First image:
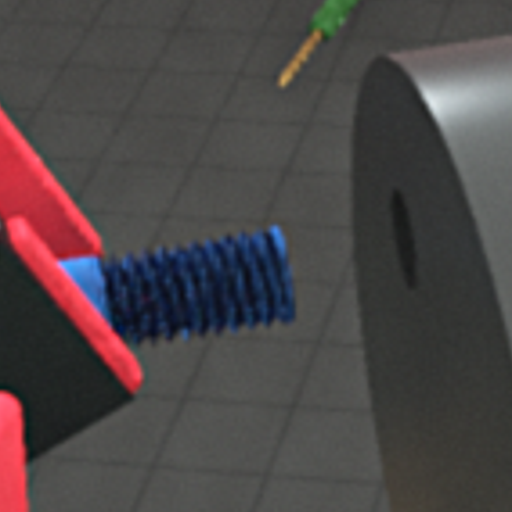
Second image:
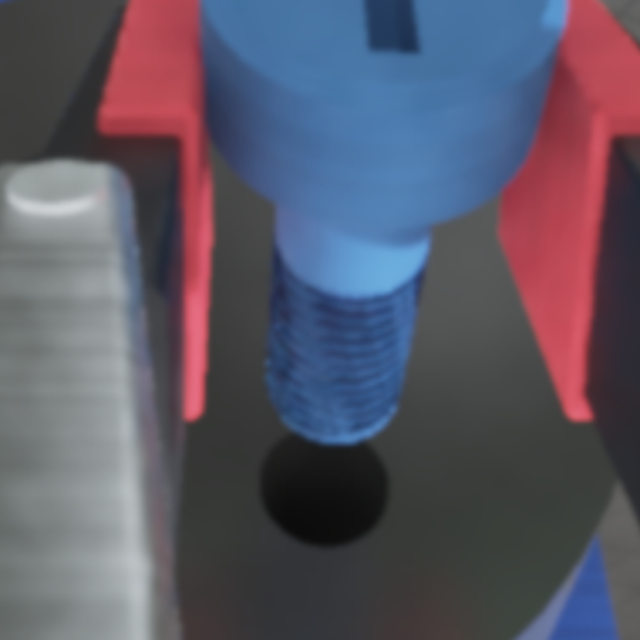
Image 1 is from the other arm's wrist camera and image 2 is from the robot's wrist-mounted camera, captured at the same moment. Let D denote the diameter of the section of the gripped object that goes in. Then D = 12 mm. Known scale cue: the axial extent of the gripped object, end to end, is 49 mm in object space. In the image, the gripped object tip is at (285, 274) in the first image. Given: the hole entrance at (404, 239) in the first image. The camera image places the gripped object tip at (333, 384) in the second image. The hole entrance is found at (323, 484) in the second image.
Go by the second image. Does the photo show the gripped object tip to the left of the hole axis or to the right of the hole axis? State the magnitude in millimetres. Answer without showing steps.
0 mm
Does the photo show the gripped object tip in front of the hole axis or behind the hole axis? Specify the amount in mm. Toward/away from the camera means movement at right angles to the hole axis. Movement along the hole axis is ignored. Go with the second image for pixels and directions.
Behind, 2 mm
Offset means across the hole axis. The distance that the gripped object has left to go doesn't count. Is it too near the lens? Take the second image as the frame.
No
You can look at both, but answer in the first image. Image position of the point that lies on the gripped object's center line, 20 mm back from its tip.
(115, 303)
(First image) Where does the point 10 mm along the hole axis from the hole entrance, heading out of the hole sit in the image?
(321, 253)
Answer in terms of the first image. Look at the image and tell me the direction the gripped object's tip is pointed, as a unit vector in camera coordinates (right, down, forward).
[0.97, -0.19, 0.17]
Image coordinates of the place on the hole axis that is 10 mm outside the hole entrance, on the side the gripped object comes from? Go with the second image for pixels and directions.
(330, 430)
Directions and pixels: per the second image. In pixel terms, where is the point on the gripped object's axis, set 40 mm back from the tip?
(372, 63)
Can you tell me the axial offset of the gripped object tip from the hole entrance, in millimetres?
14 mm
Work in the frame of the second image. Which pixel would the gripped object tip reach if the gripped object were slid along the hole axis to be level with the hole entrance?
(323, 464)
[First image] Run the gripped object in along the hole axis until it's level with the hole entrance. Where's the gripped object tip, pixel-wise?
(405, 253)
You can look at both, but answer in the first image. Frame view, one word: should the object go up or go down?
up
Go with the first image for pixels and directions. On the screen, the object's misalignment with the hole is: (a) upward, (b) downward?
(b) downward
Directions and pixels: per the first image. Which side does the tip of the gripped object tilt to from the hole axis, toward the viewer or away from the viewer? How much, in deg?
0°
